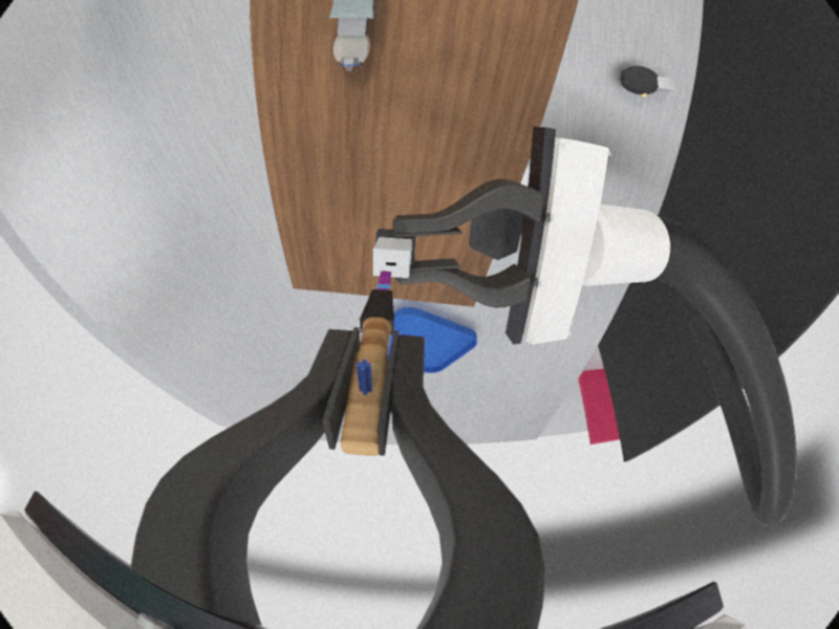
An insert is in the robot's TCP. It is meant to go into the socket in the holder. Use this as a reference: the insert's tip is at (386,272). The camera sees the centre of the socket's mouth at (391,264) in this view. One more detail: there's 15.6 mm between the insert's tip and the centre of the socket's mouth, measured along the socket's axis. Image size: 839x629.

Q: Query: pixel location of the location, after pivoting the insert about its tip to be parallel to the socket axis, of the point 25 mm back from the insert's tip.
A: (374,308)
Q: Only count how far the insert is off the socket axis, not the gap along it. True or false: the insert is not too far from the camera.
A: True
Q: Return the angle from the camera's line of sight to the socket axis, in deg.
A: 24 deg
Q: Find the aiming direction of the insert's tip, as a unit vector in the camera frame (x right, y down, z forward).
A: [0.00, -0.60, 0.80]
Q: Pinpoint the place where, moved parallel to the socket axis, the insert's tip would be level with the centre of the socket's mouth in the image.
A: (391,255)
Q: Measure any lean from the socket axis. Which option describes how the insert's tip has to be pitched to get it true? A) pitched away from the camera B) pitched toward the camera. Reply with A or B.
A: A
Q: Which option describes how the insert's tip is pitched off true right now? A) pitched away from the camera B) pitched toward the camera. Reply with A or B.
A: B
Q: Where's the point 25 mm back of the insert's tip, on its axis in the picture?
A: (378,315)
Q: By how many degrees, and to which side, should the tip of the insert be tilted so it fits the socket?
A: 4° to the right
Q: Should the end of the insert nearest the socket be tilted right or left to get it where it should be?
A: right
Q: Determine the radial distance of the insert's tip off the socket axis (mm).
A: 3.5 mm
